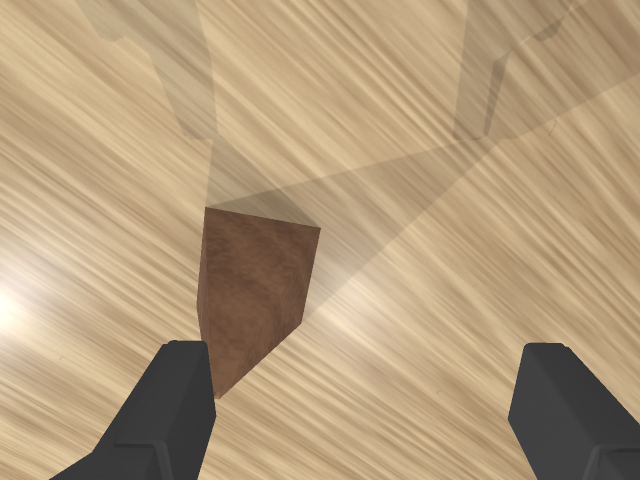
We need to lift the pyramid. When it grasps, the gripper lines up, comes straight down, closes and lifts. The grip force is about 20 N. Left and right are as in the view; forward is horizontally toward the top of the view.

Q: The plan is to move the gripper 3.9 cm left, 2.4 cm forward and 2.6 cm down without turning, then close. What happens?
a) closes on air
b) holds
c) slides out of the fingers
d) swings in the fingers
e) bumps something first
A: a

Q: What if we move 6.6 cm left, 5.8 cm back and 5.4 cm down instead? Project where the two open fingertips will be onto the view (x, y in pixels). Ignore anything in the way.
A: (102, 399) and (285, 400)

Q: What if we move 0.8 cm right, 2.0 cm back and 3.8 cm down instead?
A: (265, 352) and (485, 354)

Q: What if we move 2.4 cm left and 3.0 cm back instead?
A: (141, 460) and (414, 462)

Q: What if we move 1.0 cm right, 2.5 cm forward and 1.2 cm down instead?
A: (252, 276) and (551, 277)

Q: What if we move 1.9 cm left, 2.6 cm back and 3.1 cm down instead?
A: (186, 378) and (411, 380)

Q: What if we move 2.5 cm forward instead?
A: (202, 299) and (533, 301)

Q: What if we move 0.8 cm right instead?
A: (241, 380) and (544, 383)
